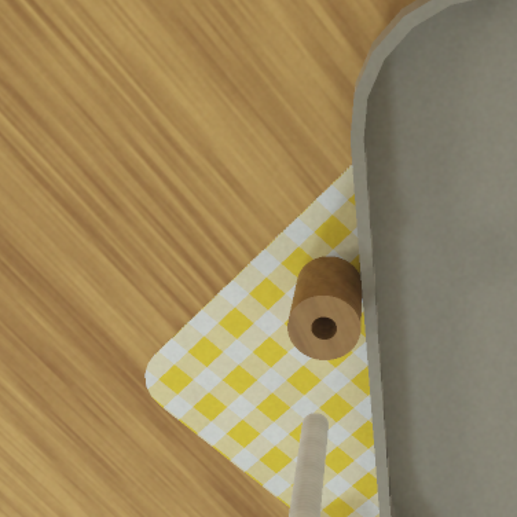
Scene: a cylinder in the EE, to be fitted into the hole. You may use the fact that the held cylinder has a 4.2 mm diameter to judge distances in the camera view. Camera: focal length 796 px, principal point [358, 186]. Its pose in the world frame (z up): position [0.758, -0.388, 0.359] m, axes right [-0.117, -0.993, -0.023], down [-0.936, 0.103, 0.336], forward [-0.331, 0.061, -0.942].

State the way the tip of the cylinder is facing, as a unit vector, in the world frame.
[0.00, 0.00, -1.00]

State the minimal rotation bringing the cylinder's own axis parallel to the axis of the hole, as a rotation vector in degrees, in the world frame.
[0, 0, 0]

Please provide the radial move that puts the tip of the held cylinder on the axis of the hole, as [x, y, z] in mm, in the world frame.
[0.0, 0.6, 0.0]

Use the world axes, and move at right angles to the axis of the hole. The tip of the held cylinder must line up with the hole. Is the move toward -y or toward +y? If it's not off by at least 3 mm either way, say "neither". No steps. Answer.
neither

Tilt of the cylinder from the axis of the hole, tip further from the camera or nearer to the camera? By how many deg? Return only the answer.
0 degrees

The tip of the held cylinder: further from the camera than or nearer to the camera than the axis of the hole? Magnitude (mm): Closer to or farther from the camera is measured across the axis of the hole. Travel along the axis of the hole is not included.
0 mm
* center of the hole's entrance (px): [324, 328]
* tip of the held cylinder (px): [315, 424]
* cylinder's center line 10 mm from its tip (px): [310, 466]
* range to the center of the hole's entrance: 15.6 cm
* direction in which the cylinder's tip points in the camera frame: [0.02, -0.34, 0.94]
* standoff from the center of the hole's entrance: 30 mm
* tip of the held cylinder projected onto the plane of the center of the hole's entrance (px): [327, 328]
